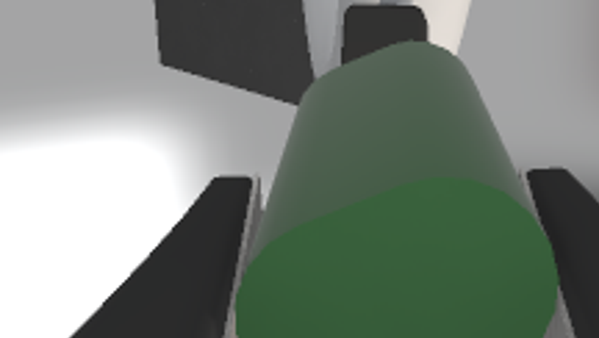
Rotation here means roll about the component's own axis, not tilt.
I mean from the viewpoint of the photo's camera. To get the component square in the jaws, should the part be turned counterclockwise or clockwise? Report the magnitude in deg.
21° clockwise
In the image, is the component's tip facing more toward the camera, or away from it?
Away
